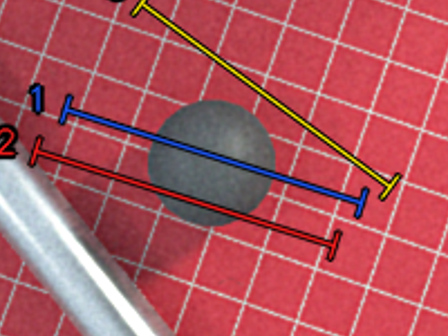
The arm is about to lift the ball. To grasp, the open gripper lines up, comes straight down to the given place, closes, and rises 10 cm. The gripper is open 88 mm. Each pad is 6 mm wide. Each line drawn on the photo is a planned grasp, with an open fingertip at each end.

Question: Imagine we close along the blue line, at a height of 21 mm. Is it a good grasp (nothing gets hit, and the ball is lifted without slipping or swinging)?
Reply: Yes.
